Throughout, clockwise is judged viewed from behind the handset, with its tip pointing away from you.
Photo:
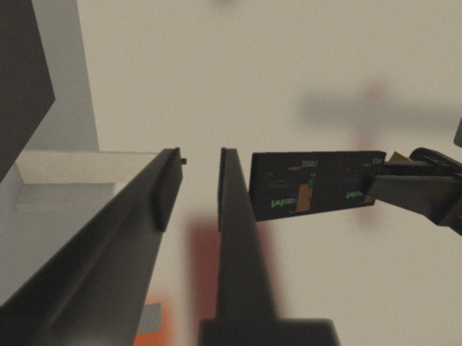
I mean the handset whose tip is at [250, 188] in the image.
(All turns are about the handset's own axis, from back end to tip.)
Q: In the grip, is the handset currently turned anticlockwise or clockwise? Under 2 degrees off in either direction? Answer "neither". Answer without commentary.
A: Clockwise
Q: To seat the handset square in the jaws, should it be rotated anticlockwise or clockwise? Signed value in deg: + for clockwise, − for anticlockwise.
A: -15
